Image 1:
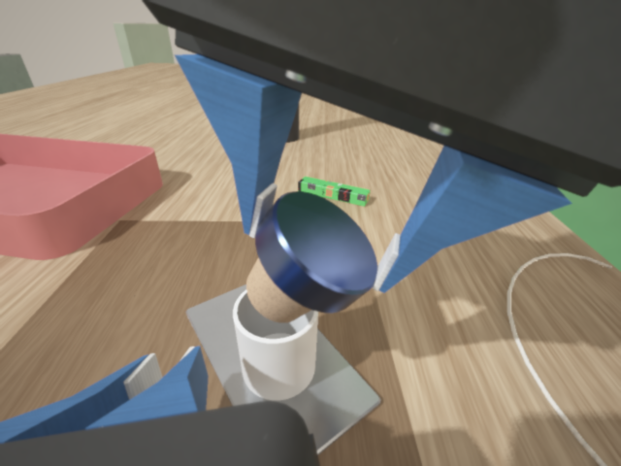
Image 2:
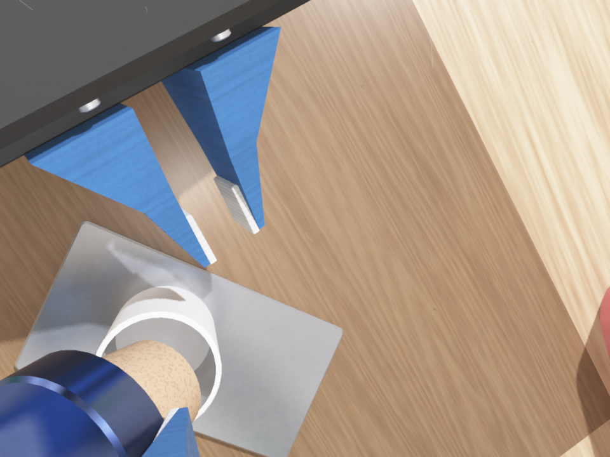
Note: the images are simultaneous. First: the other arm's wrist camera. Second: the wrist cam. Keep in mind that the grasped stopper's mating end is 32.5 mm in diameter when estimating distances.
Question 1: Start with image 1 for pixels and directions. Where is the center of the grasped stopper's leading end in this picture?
(276, 292)
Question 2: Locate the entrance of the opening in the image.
(276, 307)
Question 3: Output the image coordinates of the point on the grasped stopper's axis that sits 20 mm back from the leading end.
(301, 266)
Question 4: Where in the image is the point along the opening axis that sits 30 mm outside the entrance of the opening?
(273, 251)
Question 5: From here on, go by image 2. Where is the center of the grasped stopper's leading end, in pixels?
(157, 386)
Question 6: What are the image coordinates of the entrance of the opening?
(158, 373)
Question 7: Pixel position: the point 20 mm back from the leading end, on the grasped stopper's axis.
(108, 427)
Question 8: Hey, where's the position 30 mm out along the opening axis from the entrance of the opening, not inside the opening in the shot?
(150, 417)
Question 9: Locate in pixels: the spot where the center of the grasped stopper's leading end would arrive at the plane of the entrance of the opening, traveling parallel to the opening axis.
(159, 376)
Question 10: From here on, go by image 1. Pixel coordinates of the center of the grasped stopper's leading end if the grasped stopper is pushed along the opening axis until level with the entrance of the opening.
(276, 305)
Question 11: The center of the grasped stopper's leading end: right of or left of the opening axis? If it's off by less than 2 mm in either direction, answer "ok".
ok
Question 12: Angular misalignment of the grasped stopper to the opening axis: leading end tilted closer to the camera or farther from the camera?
farther
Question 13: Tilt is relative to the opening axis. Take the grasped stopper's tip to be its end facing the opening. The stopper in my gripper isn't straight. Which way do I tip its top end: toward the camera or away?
Away from the camera.
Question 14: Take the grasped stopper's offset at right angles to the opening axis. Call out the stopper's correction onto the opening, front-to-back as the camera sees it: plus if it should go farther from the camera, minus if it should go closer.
-1 mm
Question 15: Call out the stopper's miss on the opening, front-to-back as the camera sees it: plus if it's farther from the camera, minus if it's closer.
+1 mm
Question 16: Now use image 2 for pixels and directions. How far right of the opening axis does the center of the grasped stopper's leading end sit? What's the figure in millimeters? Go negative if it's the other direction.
0
